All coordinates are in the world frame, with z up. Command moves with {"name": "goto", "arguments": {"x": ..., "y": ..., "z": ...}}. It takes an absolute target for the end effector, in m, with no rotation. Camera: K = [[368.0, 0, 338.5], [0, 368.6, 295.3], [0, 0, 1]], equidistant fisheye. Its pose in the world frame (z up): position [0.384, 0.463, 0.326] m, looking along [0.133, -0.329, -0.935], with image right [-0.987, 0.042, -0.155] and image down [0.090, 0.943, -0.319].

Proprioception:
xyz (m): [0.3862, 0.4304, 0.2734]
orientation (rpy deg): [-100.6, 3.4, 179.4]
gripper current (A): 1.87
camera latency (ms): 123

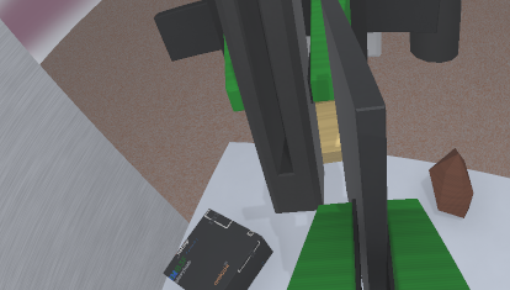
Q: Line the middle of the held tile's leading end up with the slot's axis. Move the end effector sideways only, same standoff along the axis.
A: {"name": "goto", "arguments": {"x": 0.4019, "y": 0.4287, "z": 0.2826}}

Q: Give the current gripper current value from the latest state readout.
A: 1.87 A

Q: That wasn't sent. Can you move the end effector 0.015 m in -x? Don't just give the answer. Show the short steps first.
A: Now at [0.3862, 0.4304, 0.2734]
Move by [-0.0150, 0.0000, 0.0000]
x: 0.3862 - 0.0150 = 0.3712
y: 0.4304 + 0.0000 = 0.4304
z: 0.2734 + 0.0000 = 0.2734
Final answer: {"name": "goto", "arguments": {"x": 0.3712, "y": 0.4304, "z": 0.2734}}
